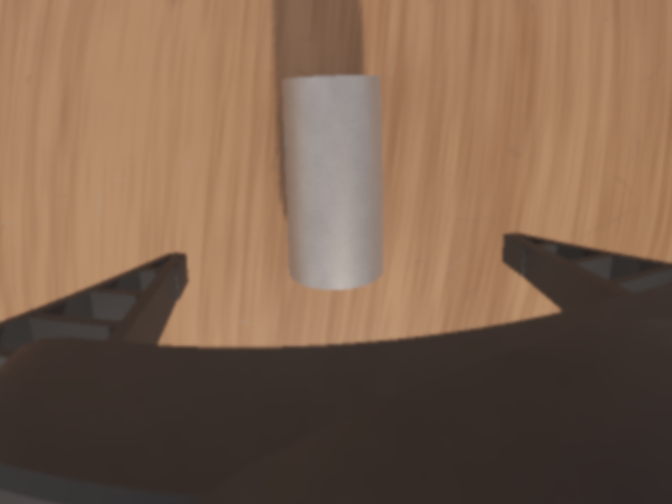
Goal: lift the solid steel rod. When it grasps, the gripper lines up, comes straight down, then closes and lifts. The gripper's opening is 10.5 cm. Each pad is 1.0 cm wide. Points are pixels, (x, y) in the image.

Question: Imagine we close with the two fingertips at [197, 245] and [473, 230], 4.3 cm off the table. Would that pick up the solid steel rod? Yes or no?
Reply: No
